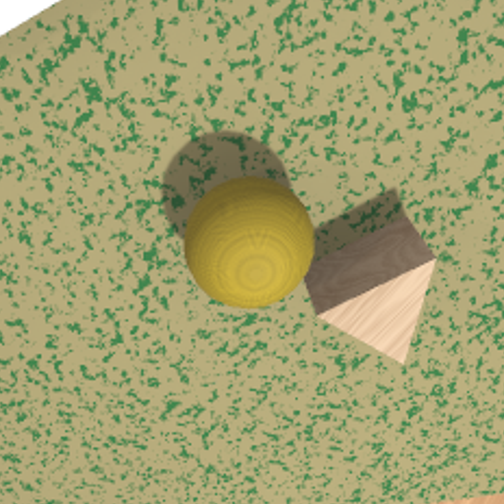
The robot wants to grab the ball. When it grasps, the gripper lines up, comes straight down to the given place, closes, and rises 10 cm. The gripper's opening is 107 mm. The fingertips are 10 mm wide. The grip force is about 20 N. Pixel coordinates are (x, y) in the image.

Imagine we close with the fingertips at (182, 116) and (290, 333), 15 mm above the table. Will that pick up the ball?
Yes
